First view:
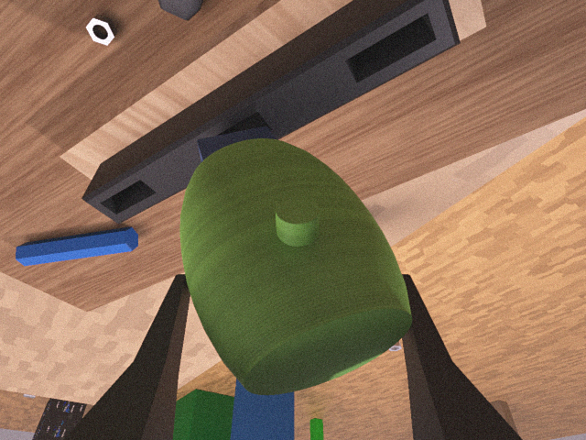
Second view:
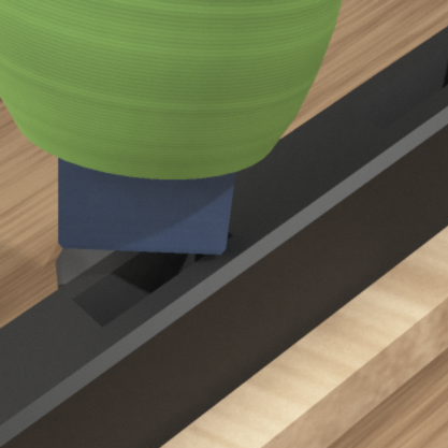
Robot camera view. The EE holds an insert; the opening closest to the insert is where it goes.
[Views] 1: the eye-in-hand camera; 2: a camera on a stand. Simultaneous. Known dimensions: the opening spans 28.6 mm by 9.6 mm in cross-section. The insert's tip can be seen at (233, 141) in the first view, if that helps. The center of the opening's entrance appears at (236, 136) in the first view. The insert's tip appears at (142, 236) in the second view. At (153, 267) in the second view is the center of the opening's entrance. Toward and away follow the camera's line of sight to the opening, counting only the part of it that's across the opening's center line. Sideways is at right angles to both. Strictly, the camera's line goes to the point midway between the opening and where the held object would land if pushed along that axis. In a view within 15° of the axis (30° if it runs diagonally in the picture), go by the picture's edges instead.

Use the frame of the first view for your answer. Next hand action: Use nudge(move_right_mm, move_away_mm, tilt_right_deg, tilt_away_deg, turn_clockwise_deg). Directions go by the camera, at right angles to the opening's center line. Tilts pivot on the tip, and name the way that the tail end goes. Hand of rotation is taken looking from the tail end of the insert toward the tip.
nudge(0.6, 1.9, -18, 10, -32)
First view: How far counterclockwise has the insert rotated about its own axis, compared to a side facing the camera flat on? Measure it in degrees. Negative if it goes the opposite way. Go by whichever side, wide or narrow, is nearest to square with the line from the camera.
-15
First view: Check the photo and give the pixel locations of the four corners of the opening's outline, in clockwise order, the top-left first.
(201, 144), (257, 111), (271, 129), (216, 159)
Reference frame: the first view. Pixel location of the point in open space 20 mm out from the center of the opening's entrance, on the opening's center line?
(230, 169)
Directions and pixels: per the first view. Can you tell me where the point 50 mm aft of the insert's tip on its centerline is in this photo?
(272, 225)
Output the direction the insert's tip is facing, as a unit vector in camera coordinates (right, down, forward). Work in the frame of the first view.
[-0.34, -0.64, 0.68]
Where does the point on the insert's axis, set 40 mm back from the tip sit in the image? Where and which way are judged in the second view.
(155, 34)
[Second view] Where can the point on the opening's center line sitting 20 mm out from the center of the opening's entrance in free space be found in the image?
(117, 186)
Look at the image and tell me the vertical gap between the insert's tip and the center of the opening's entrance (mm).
6.1 mm
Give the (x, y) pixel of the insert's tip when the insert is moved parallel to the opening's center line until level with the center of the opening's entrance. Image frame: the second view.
(152, 259)
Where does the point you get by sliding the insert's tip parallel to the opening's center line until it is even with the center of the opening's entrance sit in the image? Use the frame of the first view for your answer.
(235, 132)
